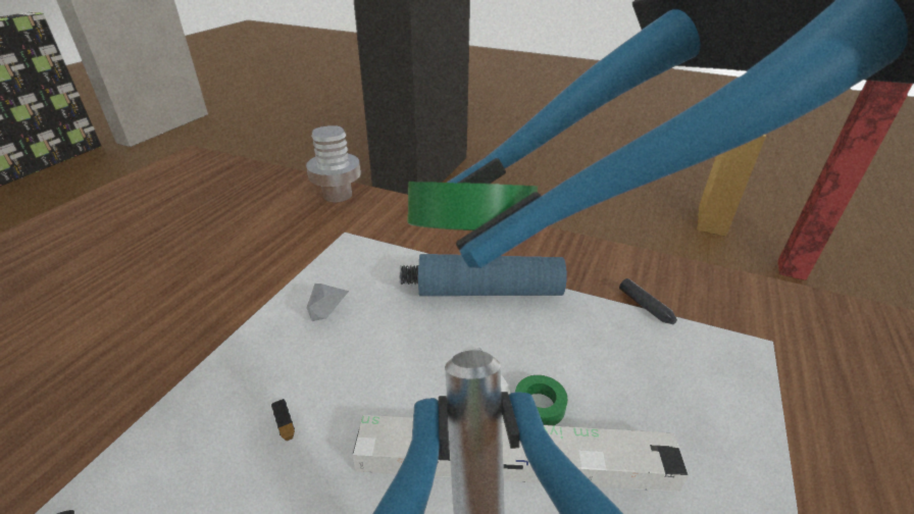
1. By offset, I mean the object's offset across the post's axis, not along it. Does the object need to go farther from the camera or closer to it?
Farther from the camera, by 5.7 mm.
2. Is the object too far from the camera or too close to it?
Too close to the camera, by 5.7 mm.
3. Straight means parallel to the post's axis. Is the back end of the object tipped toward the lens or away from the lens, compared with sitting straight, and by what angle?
Away from the lens, 5.7°
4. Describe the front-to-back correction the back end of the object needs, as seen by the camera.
Leaning toward the camera
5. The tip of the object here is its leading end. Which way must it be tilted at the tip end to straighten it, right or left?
right
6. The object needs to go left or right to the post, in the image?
Left
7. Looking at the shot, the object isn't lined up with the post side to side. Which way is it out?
Right
